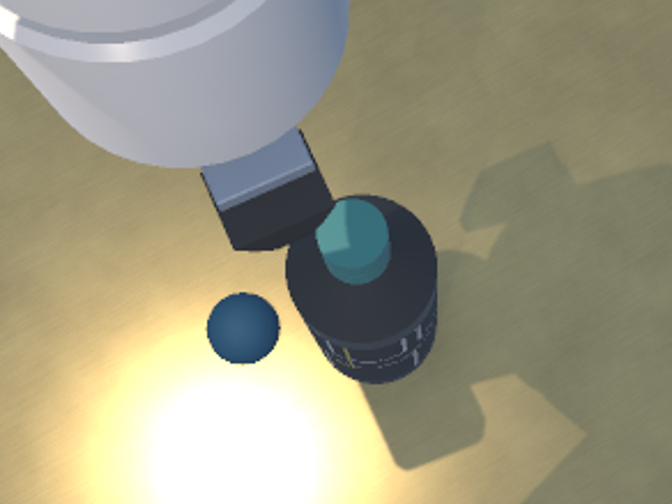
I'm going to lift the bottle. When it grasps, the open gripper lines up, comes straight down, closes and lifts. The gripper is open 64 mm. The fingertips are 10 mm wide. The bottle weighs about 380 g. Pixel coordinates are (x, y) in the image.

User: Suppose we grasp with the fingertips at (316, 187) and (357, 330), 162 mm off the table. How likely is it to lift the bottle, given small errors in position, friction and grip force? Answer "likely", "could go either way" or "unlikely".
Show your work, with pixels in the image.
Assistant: Way in: clear.
The fingers overlap it by 31 mm from their tips.
Width at the pads: 26 mm
Once gripped, the pads press on it about 15° from head-on.
Weight: about 380 g
Center of mass: (368, 294), 9 mm horizontally from the middle of where it's gripped
The pads can hold that.
Answer: likely
